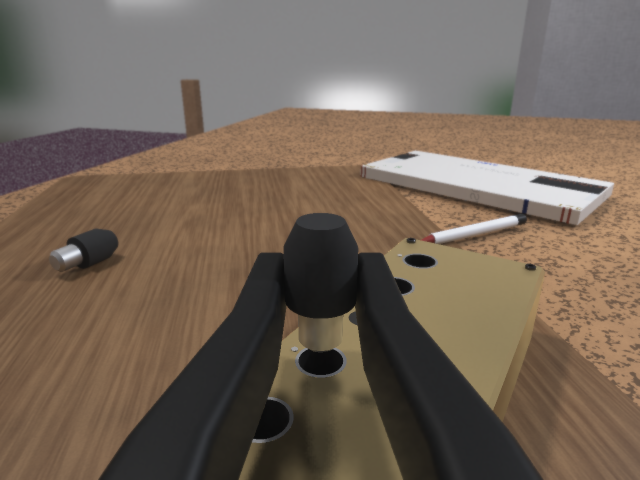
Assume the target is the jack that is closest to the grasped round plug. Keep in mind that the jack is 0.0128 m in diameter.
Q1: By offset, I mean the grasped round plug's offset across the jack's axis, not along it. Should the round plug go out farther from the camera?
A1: Yes
